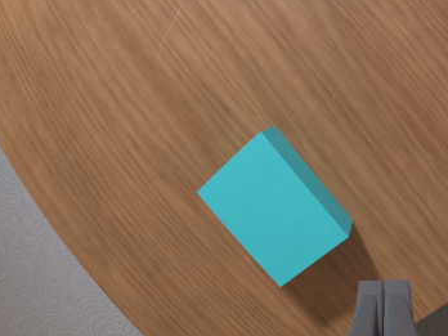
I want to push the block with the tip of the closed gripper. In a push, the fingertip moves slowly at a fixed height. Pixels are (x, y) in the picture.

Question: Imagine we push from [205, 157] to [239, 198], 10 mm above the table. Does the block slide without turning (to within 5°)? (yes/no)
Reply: no
